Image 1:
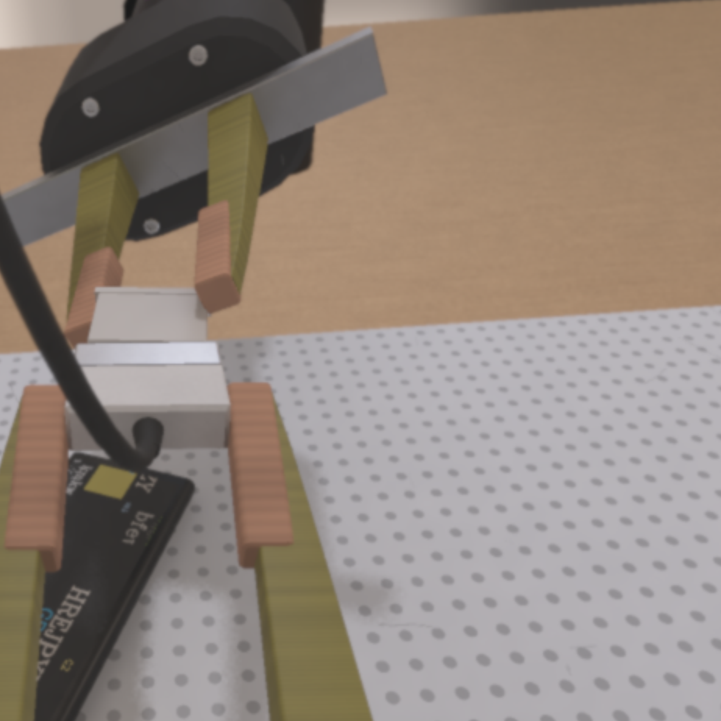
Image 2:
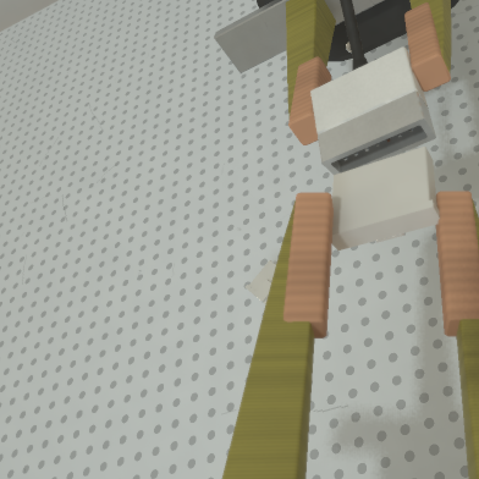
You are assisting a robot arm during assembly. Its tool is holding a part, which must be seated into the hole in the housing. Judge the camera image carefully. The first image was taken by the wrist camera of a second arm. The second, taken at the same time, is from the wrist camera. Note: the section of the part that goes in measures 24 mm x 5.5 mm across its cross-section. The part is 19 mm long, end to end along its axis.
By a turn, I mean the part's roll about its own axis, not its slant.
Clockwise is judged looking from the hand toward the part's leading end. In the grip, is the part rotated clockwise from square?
no

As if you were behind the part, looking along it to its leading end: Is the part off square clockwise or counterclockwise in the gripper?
counterclockwise

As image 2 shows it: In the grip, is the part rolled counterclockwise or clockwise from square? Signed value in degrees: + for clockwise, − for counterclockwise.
-24
